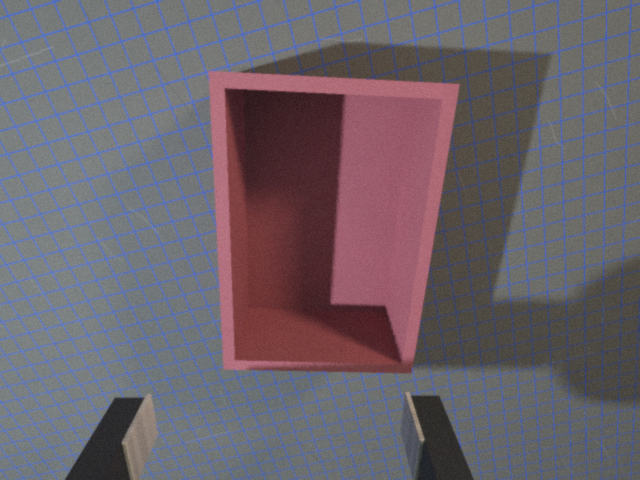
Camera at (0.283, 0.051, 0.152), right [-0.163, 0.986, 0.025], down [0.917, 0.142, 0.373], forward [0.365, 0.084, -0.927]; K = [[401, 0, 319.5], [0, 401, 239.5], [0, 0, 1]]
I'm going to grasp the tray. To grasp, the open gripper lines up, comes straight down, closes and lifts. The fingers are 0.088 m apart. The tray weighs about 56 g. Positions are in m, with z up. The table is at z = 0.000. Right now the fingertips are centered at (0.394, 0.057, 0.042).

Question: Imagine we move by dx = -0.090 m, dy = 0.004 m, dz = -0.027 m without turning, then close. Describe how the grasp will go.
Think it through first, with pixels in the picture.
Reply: Open fingertips: (198, 149) and (458, 151)
Their height above the table: 0.015 m
Way in: clear.
The fingers overlap it by 0.022 m from their tips.
Width at the pads: 0.066 m
Once gripped, the pads press on it head-on.
Weight: about 56 g
Center of mass: (323, 221), 0.026 m horizontally from the middle of where it's gripped
The pads can hold that.
Answer: It's held firmly, and lifts cleanly.

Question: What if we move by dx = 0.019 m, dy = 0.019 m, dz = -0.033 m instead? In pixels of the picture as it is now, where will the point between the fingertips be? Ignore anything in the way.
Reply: (321, 393)

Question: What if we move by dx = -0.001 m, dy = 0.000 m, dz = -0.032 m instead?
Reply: (285, 353)
